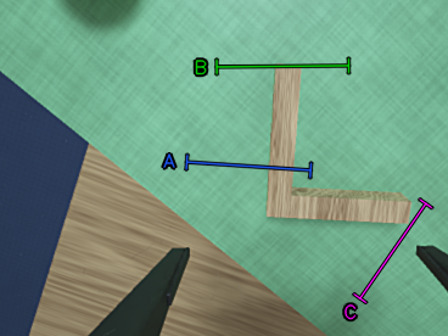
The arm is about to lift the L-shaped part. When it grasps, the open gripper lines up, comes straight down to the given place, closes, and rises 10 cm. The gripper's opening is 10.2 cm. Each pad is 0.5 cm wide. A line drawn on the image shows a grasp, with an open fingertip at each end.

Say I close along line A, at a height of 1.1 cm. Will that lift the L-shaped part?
Yes
